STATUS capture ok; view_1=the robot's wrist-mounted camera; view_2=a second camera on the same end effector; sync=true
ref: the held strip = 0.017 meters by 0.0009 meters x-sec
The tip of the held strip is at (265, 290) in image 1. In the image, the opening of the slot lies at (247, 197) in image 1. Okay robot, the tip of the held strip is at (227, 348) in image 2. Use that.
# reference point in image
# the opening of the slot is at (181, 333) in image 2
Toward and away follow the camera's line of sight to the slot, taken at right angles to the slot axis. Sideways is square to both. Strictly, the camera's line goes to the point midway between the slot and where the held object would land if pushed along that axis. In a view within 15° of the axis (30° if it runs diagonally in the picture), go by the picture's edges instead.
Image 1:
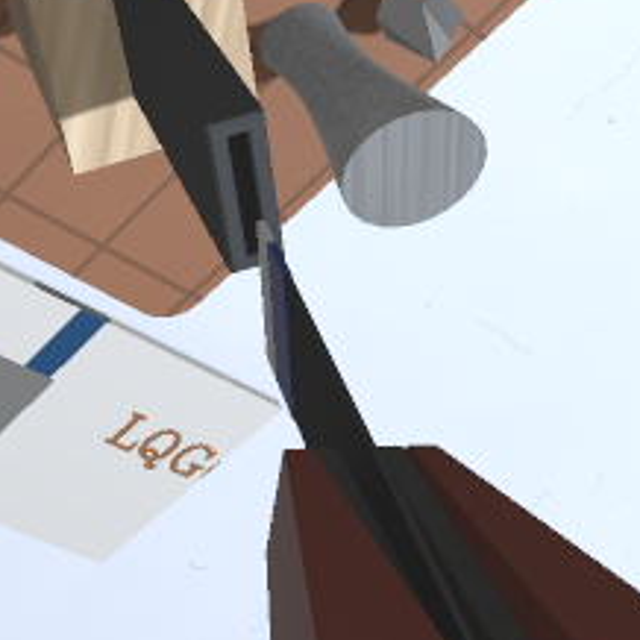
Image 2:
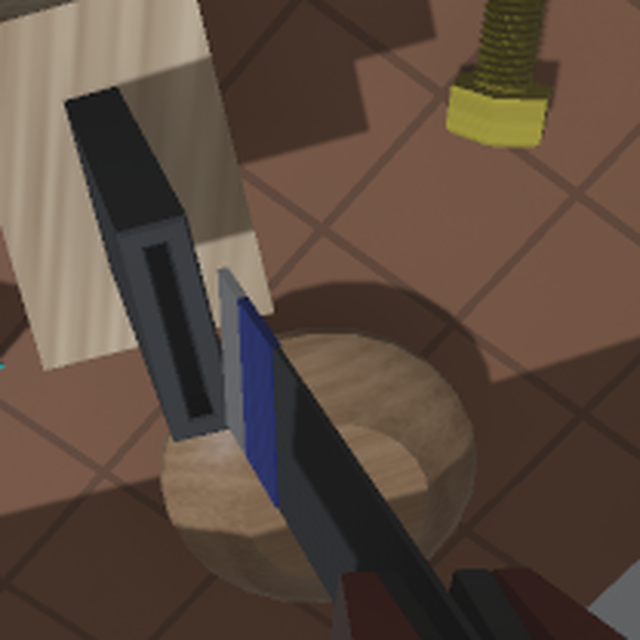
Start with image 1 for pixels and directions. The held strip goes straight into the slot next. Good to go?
Not yet. Swing the held strip's rear end 3 deg to the right and 13 deg away from the viewer, pivoting on its leading end. Turn it 7 deg anticlockwise, as seen from its rear end. Shift the held strip 3 mm to the right and 3 mm toward the viewer. Then slide it straight in.

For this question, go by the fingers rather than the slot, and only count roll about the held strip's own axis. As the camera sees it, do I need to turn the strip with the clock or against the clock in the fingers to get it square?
with

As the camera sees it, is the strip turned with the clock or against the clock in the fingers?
against

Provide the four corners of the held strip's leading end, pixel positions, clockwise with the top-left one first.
(256, 221), (264, 220), (274, 356), (266, 356)

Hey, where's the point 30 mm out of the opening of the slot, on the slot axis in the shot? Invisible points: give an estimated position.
(383, 414)

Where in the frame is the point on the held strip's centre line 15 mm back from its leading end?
(308, 384)

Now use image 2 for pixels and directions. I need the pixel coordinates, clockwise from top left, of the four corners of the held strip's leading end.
(217, 269), (227, 266), (236, 422), (226, 424)

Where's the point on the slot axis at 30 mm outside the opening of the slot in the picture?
(270, 539)

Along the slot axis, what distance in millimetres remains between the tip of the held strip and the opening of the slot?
10 mm

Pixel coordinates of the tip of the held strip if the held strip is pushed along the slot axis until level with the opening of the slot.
(199, 293)

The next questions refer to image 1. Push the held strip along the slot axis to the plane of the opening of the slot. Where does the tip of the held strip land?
(229, 227)

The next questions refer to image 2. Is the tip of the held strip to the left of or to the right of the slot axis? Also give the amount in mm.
3 mm right
